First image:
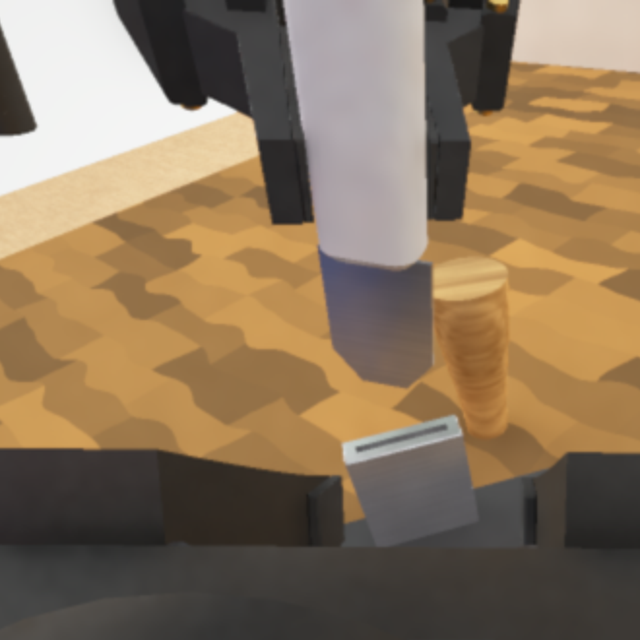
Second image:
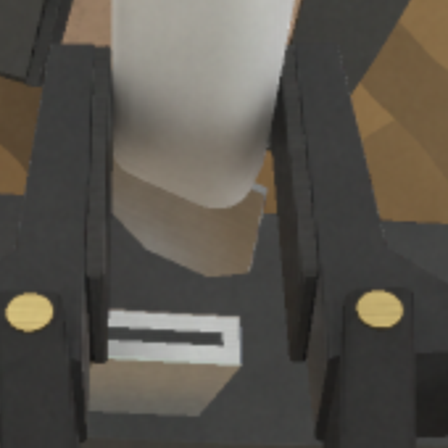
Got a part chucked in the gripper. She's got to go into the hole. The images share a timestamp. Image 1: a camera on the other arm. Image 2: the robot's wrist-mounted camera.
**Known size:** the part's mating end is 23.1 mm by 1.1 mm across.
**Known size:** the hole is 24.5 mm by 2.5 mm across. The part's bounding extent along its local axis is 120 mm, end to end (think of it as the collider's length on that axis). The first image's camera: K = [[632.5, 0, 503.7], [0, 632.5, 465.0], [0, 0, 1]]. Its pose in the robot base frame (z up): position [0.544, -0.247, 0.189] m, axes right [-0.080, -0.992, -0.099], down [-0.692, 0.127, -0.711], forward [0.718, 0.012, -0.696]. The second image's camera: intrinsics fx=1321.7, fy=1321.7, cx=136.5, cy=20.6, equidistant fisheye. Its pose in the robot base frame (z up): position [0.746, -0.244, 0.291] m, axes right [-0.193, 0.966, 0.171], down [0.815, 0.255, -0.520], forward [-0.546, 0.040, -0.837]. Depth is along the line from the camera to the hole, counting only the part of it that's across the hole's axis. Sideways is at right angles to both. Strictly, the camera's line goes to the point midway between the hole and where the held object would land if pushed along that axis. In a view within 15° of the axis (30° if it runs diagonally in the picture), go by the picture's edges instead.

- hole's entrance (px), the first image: (401, 438)
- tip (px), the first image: (385, 384)
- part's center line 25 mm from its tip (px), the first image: (377, 287)
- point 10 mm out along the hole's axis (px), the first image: (393, 408)
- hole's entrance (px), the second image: (152, 335)
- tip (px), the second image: (177, 261)
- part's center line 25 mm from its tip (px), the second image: (185, 183)
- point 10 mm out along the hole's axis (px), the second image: (163, 316)
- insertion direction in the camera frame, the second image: [-0.17, 0.52, 0.84]
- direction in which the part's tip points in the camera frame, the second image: [-0.02, 0.59, 0.81]
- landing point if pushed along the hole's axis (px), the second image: (152, 306)
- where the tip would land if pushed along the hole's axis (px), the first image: (404, 451)

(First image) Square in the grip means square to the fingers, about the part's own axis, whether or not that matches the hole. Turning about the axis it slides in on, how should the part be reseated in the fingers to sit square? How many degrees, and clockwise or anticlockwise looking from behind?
27 degrees anticlockwise

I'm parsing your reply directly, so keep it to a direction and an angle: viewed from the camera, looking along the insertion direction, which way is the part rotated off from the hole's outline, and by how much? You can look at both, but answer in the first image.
clockwise 27°

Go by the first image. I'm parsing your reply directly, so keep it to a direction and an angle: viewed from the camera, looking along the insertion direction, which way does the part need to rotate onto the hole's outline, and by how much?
counterclockwise 27°

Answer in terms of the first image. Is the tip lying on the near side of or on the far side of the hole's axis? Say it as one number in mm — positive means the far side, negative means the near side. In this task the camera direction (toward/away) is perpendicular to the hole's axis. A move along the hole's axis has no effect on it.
-5

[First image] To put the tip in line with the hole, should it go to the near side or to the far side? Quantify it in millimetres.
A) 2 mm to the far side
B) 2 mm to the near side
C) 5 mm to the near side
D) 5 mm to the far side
D

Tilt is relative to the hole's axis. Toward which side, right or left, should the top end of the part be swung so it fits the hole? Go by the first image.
left

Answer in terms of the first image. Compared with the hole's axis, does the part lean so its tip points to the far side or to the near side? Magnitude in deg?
5° to the far side

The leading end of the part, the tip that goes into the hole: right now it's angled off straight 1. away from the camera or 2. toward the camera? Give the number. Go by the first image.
1

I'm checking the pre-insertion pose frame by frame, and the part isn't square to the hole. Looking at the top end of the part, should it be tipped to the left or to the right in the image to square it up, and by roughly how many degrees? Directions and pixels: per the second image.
To the right, about 10°
